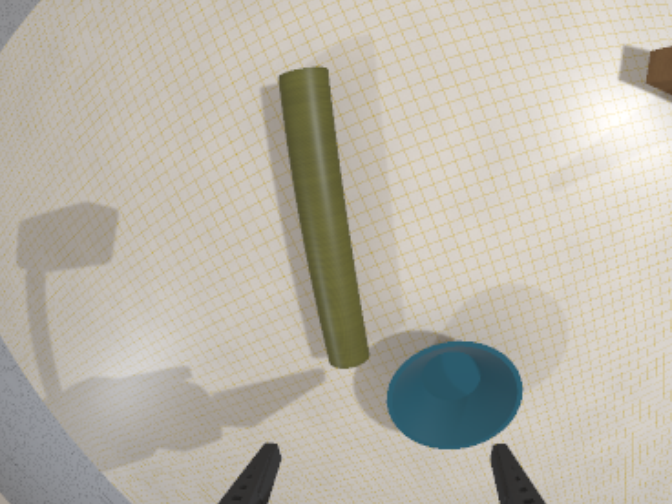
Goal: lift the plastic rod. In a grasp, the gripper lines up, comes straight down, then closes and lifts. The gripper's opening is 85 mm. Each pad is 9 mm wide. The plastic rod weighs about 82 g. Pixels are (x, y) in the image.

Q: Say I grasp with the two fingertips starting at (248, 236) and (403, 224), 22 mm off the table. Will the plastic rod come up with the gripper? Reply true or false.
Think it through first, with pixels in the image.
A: Way in: clear.
The fingers overlap it by 4 mm from their tips.
They meet a corner or a slope.
That's too steep for friction to hold.
Answer: false
